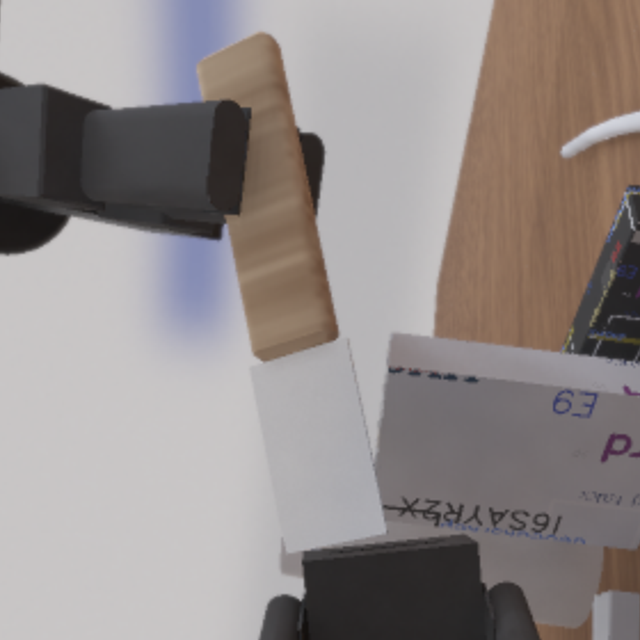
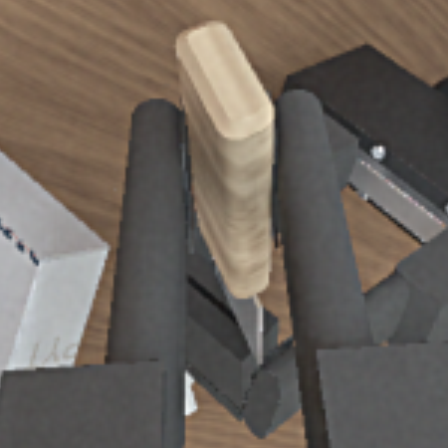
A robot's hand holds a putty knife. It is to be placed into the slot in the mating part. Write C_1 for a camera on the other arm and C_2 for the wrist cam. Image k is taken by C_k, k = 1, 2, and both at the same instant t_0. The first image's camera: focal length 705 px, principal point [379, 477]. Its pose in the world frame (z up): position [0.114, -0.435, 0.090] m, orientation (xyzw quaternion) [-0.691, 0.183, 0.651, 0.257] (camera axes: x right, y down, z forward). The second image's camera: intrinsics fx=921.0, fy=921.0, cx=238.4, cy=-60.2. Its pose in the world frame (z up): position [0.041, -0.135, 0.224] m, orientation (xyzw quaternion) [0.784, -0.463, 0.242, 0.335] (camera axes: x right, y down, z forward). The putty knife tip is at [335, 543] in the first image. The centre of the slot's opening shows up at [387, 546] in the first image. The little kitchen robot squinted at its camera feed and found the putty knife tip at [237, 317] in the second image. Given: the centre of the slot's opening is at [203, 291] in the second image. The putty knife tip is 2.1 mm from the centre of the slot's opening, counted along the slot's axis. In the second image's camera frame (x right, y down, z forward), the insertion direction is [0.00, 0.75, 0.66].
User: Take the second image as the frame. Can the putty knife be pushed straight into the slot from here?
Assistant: No. Swing the putty knife's tail end 10 deg to the far side, pivoting on its leading end. Twist it 23 deg counterclockwise, as seen from its tail end. Shift the putty knife 8.8 mm left and 8.4 mm to the far side. Then guide it straight in.
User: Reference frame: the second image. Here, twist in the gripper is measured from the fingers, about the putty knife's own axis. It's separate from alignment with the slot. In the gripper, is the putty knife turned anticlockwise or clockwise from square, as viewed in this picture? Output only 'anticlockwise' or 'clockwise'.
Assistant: anticlockwise
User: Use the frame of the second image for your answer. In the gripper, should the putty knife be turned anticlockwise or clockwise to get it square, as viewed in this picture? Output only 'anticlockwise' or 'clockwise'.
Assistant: clockwise
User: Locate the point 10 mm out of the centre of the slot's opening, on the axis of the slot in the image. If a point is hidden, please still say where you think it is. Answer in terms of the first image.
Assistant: [383, 505]
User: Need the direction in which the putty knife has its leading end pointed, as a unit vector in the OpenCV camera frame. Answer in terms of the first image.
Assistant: [0.20, 0.98, -0.07]
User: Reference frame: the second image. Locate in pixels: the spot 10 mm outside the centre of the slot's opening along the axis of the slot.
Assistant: [203, 272]
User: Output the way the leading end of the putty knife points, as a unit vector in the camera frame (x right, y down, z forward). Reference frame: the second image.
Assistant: [0.02, 0.63, 0.78]
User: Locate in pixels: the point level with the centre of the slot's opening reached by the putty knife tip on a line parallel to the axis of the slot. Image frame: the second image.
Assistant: [237, 321]
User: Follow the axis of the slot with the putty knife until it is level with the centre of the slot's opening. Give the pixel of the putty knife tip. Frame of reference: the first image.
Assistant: [336, 552]
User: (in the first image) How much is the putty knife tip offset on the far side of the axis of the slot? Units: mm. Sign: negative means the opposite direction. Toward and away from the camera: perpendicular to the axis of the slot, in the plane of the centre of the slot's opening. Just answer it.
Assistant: -0.4
